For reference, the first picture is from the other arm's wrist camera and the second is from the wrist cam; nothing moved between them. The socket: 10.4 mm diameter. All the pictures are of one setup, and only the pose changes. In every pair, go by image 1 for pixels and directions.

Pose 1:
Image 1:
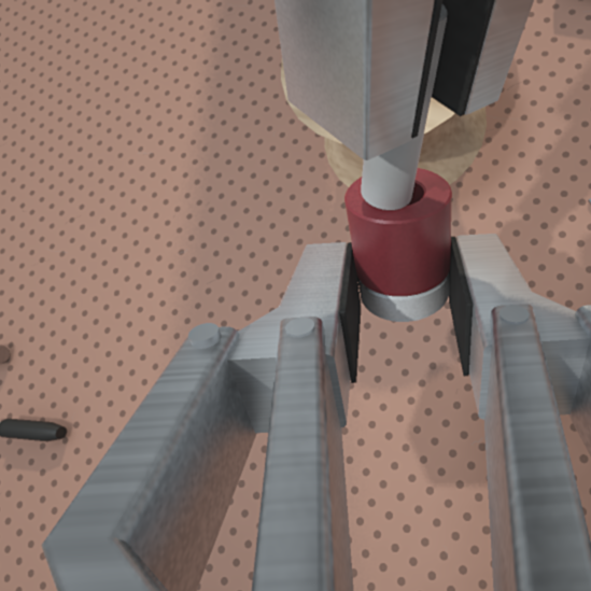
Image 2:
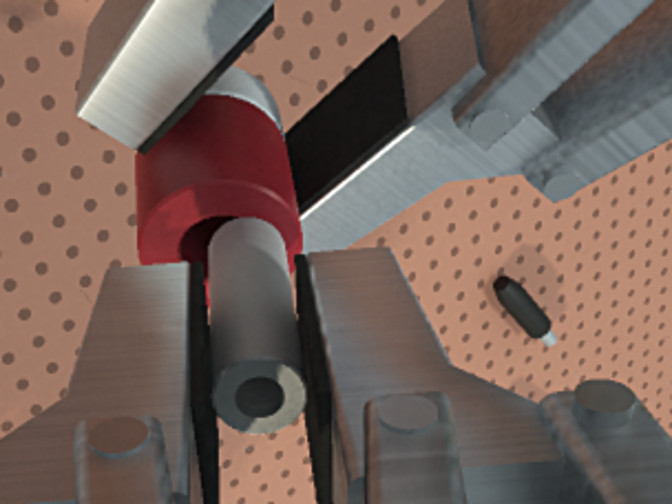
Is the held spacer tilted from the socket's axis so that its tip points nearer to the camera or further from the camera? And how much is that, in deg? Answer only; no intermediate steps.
9° further
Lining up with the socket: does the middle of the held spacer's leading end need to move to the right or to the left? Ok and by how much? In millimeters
2.2 mm right
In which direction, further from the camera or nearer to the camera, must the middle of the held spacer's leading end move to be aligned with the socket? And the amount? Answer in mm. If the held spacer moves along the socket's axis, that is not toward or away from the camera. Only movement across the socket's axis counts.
2.4 mm further
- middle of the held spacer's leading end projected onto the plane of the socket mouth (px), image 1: (387, 198)
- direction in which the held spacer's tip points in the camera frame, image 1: [-0.15, 0.56, 0.81]

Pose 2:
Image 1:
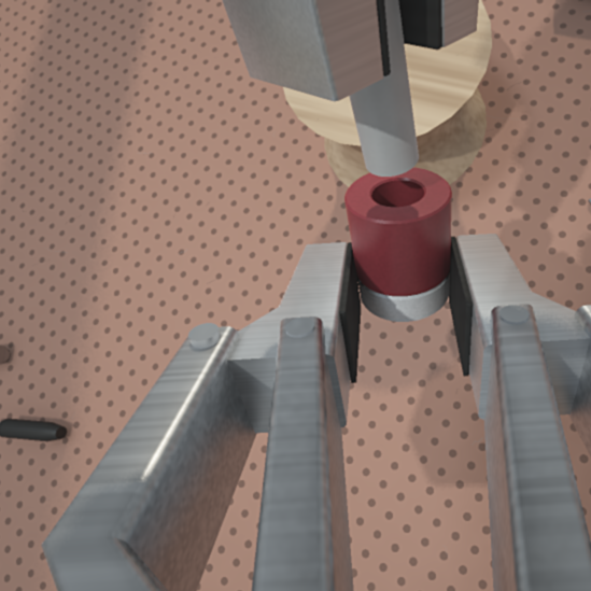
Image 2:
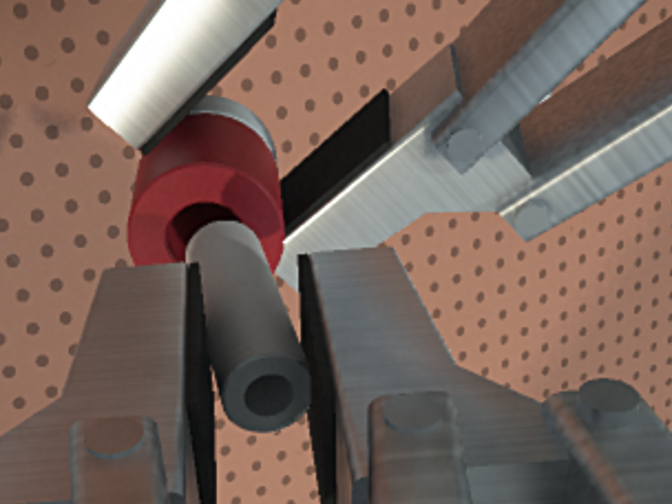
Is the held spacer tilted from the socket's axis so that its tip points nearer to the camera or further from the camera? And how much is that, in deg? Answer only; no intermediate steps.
7° further
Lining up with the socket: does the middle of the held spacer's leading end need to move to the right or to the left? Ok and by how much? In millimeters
0.7 mm right
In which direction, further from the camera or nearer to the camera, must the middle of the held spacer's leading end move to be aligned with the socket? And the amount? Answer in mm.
2.8 mm further
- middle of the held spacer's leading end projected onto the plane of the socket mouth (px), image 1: (395, 199)
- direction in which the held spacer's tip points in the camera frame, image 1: [0.14, 0.59, 0.80]
